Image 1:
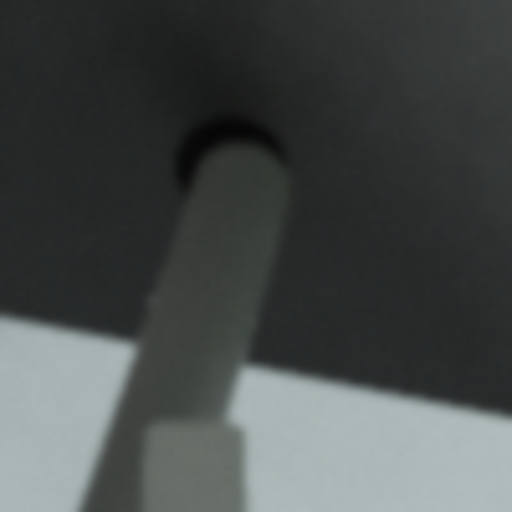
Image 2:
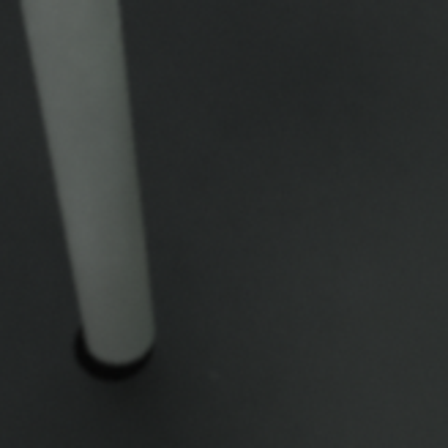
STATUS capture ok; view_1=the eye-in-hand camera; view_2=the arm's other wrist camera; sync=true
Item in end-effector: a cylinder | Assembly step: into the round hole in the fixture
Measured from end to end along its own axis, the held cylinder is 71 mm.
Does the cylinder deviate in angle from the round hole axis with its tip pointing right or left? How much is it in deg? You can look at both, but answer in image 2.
5° right
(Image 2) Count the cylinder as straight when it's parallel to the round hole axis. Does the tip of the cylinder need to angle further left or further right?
Further left
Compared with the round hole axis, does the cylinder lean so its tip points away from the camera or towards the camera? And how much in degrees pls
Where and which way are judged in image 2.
8° towards
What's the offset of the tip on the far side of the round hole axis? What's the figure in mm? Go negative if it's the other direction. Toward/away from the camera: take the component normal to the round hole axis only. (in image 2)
0
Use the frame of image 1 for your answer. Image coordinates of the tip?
(244, 184)
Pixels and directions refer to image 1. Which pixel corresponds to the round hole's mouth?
(230, 165)
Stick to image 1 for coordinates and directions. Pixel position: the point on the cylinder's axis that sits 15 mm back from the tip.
(197, 331)
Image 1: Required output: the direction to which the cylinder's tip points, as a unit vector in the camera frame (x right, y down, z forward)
[0.14, -0.46, 0.88]
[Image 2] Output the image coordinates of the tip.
(120, 337)
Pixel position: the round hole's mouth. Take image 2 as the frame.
(113, 346)
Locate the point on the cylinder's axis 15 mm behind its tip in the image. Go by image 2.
(97, 186)
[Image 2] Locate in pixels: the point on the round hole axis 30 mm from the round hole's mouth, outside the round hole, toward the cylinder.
(107, 47)
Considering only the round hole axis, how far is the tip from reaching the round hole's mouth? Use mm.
2 mm
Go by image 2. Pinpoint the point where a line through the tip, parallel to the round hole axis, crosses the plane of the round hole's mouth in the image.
(120, 351)
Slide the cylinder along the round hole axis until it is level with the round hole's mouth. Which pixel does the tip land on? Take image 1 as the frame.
(243, 165)
